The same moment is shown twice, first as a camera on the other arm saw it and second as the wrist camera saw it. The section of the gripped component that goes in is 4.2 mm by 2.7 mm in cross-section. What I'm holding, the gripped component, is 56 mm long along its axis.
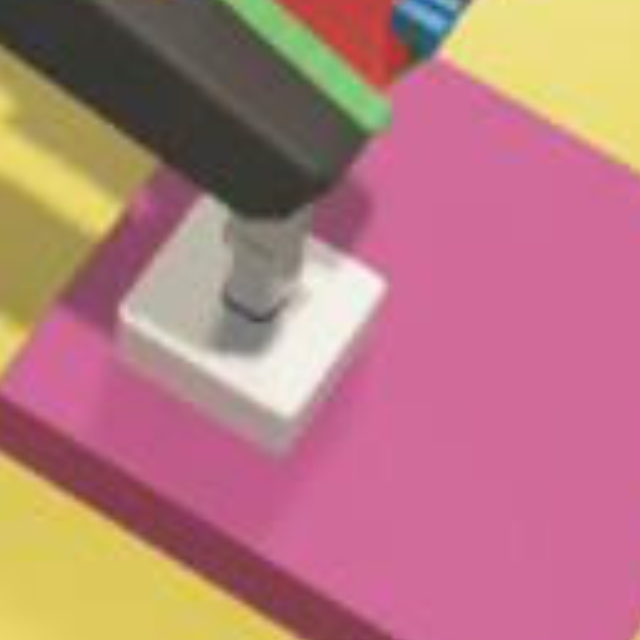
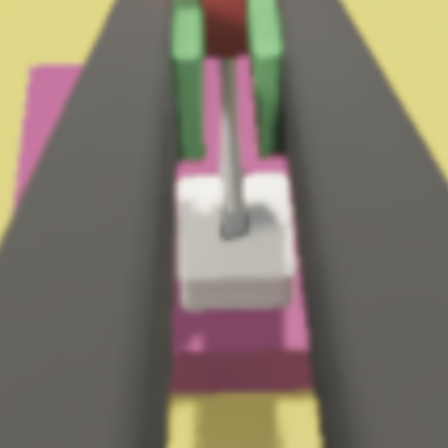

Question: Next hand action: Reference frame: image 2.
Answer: It's lined up and straight, so push it straight in.
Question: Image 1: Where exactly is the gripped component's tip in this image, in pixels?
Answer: [252, 294]
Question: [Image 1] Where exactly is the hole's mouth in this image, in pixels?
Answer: [252, 295]
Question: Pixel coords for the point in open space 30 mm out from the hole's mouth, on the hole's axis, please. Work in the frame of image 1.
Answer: [298, 72]
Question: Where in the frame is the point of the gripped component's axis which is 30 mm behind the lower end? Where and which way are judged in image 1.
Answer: [299, 71]
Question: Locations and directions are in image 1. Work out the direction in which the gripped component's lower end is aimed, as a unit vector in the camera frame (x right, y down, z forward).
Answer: [-0.05, 0.42, 0.90]
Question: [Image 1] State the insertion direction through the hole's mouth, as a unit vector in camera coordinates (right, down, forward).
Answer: [-0.05, 0.42, 0.90]
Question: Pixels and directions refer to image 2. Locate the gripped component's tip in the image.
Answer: [234, 222]
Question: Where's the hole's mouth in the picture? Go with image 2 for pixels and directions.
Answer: [234, 223]
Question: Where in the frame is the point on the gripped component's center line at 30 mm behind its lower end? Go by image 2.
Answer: [226, 44]
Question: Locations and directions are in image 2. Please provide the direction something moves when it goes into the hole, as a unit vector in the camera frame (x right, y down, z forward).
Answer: [0.07, 0.74, 0.67]
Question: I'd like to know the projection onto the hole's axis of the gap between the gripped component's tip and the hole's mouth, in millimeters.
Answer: 0.2 mm
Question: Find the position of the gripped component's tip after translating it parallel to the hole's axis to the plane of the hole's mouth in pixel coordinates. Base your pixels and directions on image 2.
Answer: [234, 223]
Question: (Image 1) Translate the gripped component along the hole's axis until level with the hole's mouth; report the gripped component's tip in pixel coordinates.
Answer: [252, 295]
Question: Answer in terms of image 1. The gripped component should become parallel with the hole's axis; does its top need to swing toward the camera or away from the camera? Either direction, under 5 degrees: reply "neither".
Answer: neither
